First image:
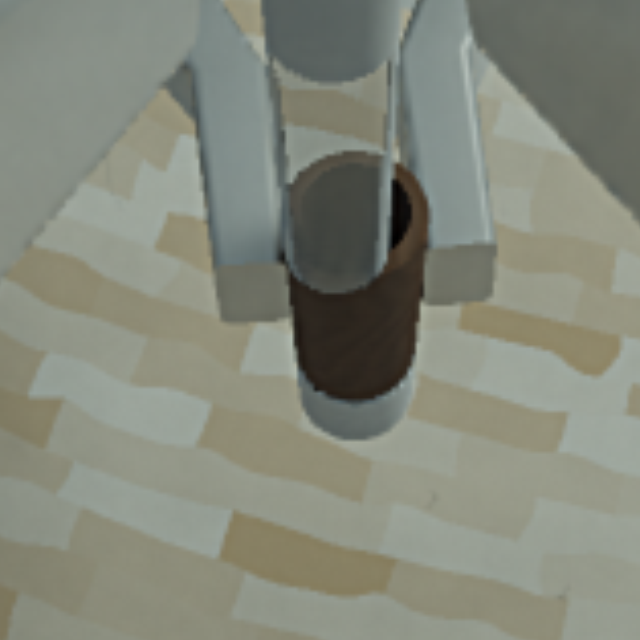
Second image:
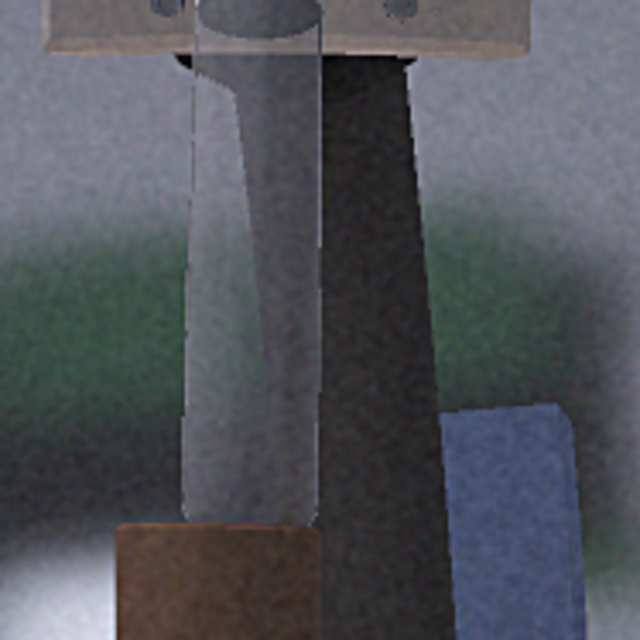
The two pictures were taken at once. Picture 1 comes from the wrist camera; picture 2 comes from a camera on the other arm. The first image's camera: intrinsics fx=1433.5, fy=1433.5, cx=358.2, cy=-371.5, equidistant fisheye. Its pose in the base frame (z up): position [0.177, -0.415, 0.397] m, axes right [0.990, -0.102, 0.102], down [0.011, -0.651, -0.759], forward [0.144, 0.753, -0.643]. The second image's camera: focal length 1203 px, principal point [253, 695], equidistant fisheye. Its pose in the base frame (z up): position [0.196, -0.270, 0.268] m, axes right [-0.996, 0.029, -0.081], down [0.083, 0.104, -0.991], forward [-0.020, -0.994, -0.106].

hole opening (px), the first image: [355, 211]
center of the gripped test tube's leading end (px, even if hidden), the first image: [336, 250]
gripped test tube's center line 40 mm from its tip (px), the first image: [332, 27]
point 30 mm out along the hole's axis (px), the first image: [355, 47]
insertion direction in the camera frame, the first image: [0.00, 0.76, 0.65]
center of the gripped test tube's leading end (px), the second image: [249, 525]
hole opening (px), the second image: [218, 525]
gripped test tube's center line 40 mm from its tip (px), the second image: [258, 17]
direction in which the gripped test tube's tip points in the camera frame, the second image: [-0.02, 1.00, 0.10]
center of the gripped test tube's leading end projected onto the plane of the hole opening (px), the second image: [249, 528]
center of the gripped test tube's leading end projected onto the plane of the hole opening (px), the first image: [336, 251]
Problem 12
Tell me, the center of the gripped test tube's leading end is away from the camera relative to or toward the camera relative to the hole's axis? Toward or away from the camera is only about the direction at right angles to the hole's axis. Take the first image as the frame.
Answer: toward
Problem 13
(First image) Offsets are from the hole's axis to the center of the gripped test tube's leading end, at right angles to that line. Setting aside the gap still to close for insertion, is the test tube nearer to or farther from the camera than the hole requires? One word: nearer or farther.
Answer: nearer
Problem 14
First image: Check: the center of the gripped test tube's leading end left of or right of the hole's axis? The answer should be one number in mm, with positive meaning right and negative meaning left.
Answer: -2
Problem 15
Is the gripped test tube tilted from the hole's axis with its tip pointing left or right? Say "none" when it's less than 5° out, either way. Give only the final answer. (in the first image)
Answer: none
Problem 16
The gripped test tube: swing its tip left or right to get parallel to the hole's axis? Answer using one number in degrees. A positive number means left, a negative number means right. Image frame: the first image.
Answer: 0
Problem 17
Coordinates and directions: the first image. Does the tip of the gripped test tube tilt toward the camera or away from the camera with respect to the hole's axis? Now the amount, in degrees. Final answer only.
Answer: away, 1°
